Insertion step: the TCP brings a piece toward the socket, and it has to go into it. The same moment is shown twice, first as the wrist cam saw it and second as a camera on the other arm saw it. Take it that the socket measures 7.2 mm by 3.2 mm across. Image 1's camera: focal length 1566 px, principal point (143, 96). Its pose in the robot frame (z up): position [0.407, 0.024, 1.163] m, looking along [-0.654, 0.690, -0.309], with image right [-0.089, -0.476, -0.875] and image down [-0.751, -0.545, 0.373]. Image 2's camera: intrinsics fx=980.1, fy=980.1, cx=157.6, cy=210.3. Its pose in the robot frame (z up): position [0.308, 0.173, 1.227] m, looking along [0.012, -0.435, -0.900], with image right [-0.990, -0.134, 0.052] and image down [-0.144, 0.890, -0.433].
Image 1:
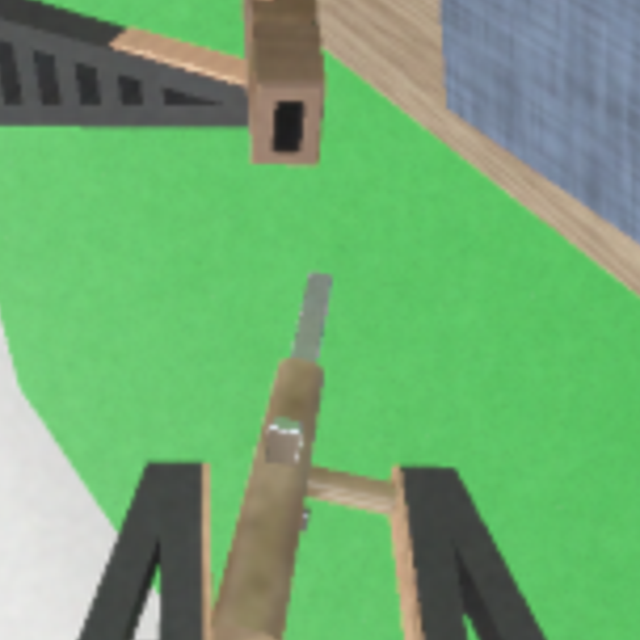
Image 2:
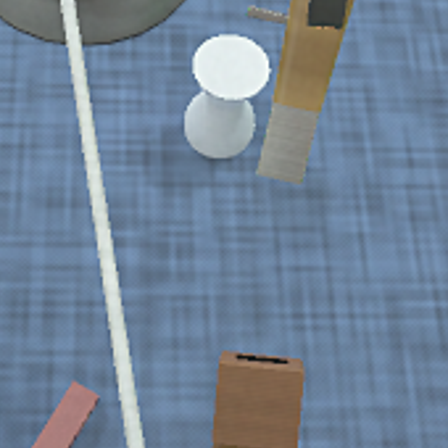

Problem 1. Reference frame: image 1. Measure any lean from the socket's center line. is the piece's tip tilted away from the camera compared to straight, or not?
no
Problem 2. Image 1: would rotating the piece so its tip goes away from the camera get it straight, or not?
yes
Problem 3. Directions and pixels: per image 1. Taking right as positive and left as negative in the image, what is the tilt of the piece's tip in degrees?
13.7°
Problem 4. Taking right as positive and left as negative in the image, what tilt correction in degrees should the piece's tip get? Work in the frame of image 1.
-13.7°
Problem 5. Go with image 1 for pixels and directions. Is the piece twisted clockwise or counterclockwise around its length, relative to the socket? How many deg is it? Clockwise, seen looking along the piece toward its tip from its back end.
clockwise, 1.1°
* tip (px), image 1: (318, 292)
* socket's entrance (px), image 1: (288, 127)
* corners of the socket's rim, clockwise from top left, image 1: (275, 100), (305, 100), (301, 153), (271, 152)
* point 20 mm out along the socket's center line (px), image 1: (299, 254)
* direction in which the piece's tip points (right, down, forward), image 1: [0.24, -0.70, 0.68]
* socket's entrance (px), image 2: (261, 359)
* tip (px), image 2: (279, 177)
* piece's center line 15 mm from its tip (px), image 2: (305, 70)
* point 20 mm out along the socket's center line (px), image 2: (274, 214)
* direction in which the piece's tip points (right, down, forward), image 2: [-0.19, 0.94, 0.29]
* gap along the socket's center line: 24.9 mm
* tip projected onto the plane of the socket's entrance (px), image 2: (263, 357)
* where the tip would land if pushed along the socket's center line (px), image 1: (302, 128)
